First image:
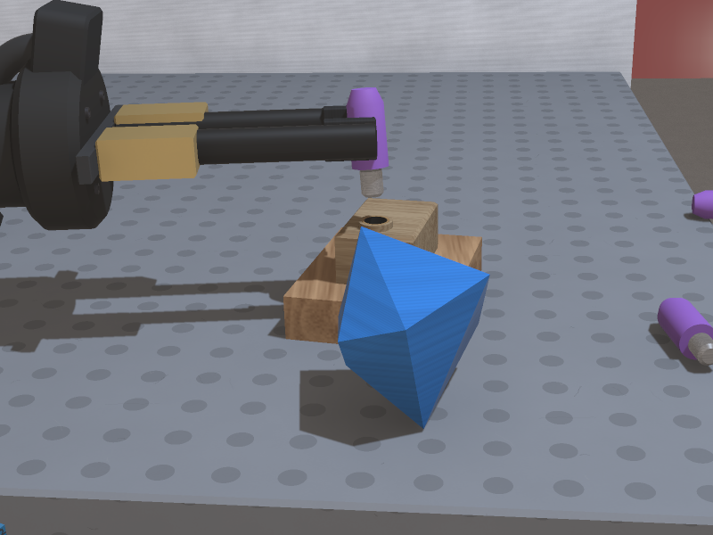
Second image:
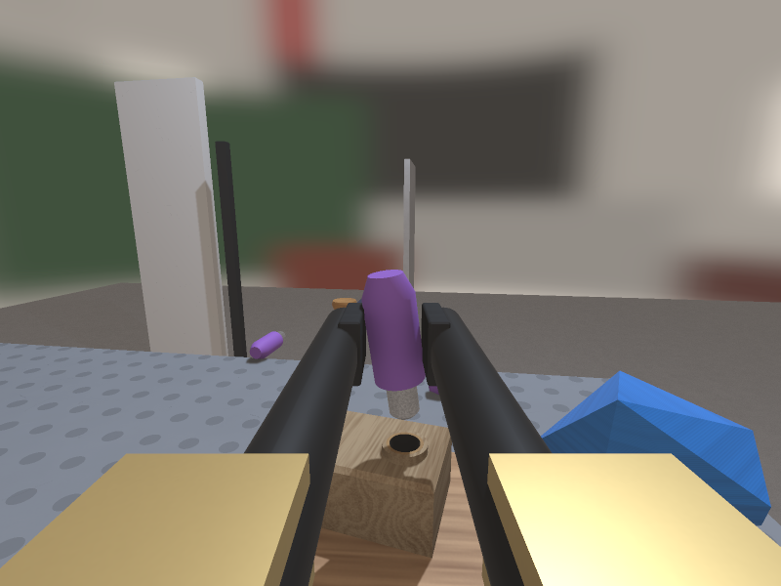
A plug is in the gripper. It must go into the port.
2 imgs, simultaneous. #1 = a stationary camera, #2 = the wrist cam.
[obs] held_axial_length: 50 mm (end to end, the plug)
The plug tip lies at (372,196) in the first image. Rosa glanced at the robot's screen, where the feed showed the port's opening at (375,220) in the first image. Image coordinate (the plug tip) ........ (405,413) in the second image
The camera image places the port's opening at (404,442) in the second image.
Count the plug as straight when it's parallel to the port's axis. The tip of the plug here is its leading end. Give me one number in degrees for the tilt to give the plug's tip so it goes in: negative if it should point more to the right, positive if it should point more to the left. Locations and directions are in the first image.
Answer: +3.6°
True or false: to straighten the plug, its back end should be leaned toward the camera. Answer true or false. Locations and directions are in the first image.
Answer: true
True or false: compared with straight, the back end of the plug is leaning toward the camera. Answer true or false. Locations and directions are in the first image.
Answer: false
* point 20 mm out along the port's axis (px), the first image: (374,180)
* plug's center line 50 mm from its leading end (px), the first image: (363,89)
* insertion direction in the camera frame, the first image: [0.03, 0.93, 0.37]
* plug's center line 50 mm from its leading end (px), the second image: (385,274)
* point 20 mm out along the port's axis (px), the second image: (405,391)
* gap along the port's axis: 12.1 mm
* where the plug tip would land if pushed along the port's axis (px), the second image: (404,444)
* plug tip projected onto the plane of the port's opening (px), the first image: (373,220)
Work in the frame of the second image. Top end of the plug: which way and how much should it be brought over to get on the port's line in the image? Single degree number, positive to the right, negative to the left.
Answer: 7.5°
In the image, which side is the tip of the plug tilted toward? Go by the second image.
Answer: Right
